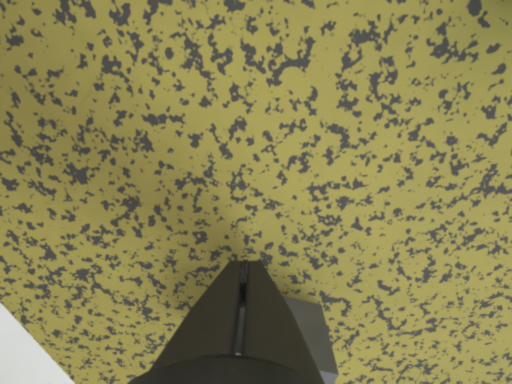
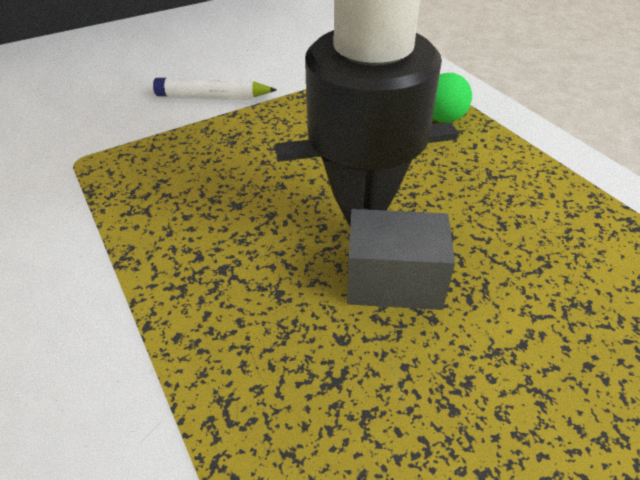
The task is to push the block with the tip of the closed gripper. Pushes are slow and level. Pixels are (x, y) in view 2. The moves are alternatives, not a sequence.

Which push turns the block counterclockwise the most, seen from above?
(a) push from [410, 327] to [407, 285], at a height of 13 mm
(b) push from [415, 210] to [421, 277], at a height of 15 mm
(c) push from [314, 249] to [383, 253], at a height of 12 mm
(a)

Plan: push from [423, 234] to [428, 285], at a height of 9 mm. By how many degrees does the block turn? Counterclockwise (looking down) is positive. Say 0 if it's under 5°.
-36

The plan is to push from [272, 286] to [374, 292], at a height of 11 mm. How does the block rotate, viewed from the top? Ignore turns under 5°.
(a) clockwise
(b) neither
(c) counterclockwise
c

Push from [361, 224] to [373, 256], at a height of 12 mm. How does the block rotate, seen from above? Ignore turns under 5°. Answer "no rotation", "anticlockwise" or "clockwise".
anticlockwise

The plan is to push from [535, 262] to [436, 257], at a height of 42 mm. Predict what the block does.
It slides, and turns clockwise by about 10° (seen from above).
